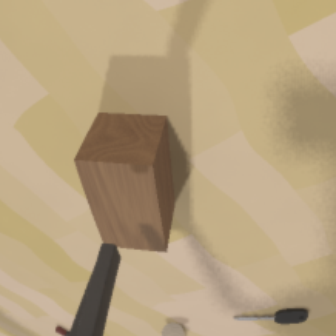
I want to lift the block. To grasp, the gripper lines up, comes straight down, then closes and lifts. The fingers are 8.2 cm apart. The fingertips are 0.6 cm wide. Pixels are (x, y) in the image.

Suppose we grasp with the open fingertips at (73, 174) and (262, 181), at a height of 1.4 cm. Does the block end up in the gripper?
Yes.
